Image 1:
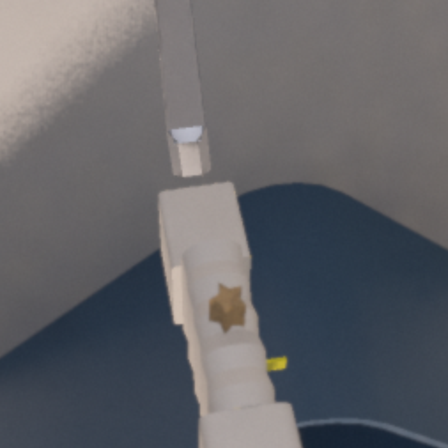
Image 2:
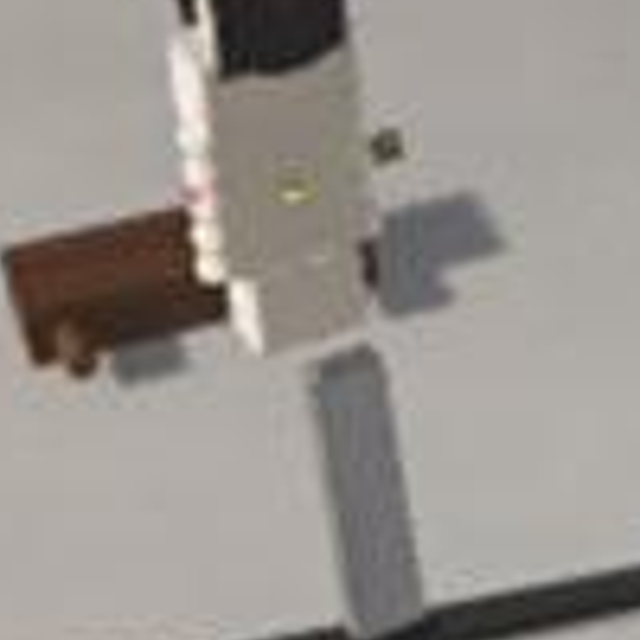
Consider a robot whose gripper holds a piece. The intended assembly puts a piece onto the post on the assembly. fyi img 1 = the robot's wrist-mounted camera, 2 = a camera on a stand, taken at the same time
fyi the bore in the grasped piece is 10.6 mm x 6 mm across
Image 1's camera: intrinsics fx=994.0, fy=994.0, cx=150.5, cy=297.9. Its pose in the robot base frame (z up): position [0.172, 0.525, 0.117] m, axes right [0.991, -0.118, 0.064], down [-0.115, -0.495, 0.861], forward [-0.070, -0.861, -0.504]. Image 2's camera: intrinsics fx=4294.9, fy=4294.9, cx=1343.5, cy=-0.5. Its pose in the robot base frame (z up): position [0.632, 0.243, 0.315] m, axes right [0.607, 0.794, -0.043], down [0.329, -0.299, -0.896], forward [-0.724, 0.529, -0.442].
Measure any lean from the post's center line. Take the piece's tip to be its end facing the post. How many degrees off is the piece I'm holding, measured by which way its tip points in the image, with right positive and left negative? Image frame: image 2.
-2°

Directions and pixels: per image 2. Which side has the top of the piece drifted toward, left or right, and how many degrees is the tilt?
Right, 2°

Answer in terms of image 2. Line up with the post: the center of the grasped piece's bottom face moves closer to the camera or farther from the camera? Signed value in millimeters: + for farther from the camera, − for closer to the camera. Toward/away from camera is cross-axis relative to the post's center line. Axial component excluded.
+1.4

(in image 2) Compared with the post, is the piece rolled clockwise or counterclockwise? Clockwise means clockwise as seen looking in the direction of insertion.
Clockwise

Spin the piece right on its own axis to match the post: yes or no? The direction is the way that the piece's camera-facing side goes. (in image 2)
Yes
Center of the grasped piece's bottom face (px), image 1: (195,217)
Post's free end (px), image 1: (190,159)
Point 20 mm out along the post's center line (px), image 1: (203,288)
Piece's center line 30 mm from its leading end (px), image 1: (237,422)
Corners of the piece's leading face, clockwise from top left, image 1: (157,190), (233,179), (230,242), (161,252)
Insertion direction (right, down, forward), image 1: [-0.06, -0.86, 0.50]
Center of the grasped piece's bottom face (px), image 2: (301,323)
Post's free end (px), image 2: (341,356)
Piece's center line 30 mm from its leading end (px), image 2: (274,122)
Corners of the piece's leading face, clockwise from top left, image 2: (233,322), (341,289), (370,325), (261,359)
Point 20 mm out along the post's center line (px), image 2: (318,220)
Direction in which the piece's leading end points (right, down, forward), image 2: [-0.01, 0.87, 0.50]
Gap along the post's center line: 6.5 mm
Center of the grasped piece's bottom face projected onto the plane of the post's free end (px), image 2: (309,367)
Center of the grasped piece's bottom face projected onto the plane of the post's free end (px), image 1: (191,179)
